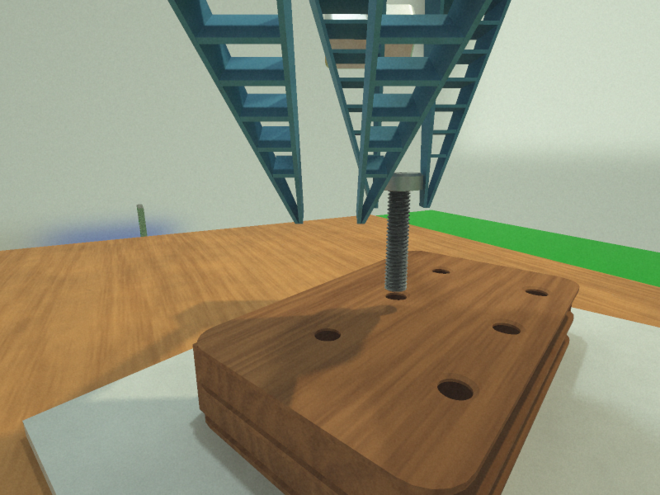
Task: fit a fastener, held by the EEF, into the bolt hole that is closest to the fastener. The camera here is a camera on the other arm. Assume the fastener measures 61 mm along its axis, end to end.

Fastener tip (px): (395, 288)
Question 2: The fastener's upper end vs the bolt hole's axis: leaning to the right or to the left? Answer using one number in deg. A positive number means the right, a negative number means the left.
-1
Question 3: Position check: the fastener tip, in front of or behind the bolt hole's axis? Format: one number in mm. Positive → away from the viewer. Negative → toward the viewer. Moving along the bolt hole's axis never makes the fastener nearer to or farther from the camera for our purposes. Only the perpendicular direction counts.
-19.0
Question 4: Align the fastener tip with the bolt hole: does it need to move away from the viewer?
Yes
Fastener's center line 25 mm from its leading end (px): (397, 243)
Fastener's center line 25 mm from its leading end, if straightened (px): (397, 243)
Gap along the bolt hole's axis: 11.0 mm
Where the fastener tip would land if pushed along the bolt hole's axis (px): (394, 307)
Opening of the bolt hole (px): (396, 294)
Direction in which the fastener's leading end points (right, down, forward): [0.01, 0.97, 0.24]
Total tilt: 1°
